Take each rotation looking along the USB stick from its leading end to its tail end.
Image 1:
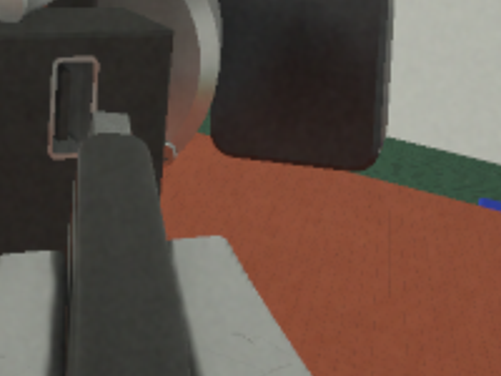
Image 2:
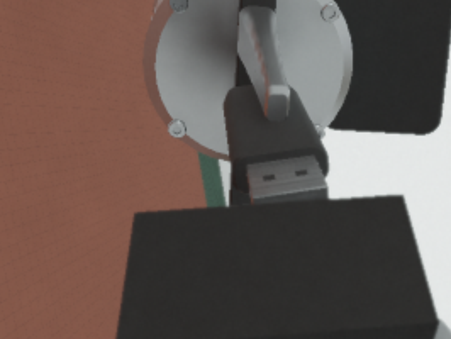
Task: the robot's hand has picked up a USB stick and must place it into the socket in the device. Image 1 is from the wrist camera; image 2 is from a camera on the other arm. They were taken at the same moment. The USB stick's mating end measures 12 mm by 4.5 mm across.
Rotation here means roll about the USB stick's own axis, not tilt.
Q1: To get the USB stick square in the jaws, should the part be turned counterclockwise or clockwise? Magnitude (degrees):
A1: clockwise, 10.4°
